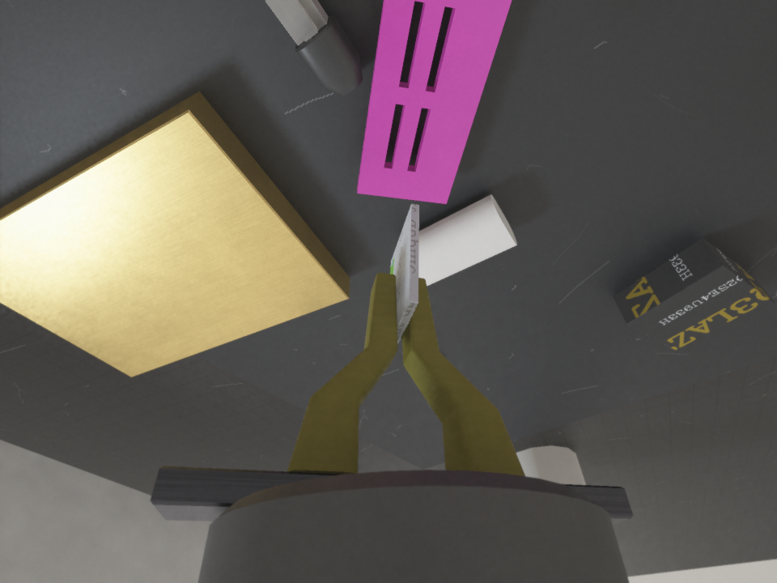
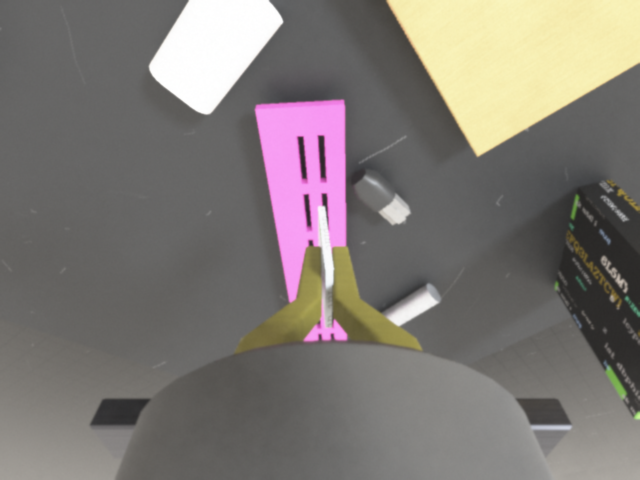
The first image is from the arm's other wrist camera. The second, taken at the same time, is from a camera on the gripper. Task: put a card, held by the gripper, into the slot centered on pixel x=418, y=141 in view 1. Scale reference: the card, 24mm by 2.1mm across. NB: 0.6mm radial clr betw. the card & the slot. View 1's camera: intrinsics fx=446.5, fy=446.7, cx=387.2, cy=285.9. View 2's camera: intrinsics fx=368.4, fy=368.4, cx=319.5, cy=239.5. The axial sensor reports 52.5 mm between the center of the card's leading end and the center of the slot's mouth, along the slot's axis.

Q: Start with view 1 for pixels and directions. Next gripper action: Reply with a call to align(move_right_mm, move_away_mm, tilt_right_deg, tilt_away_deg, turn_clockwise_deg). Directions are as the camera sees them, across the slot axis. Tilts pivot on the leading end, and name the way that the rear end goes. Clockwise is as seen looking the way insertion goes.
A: align(8.2, 1.7, 5, -5, -3)
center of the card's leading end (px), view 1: [404, 234]
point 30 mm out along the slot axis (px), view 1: [425, 189]
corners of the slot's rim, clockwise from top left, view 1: [421, 107], [430, 109], [415, 171], [407, 170]
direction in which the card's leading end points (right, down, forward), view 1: [0.05, -0.79, 0.61]
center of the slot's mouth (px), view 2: [302, 161]
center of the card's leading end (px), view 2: [321, 235]
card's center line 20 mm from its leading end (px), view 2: [325, 272]
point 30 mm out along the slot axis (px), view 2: [300, 200]
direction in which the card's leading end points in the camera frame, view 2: [-0.06, -0.59, 0.80]
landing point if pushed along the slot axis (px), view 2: [320, 158]
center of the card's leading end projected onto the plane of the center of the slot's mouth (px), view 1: [395, 140]
